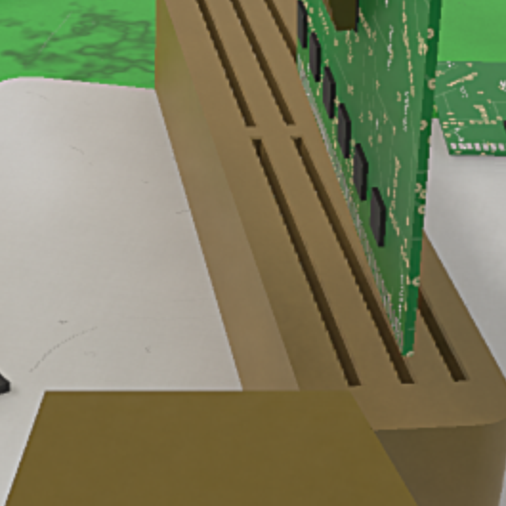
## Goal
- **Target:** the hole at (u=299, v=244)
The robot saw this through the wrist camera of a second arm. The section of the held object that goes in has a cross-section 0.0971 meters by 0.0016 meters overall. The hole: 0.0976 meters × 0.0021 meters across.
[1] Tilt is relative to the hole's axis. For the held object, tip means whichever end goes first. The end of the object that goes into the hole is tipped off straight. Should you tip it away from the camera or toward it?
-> toward

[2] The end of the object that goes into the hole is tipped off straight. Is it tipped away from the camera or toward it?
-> away

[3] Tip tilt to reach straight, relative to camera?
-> 6° toward the camera.

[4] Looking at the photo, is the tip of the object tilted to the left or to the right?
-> To the right.

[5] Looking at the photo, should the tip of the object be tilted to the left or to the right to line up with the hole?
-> To the left.

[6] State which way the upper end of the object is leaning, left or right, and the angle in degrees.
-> Left, 2 degrees

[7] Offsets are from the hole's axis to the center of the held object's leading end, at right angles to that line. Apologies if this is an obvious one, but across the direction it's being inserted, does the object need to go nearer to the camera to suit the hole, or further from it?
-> further

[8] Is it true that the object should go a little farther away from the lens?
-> Yes

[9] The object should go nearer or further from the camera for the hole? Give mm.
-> Further, 8.8 mm.

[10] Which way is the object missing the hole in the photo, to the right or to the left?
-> It's missing it to the right.
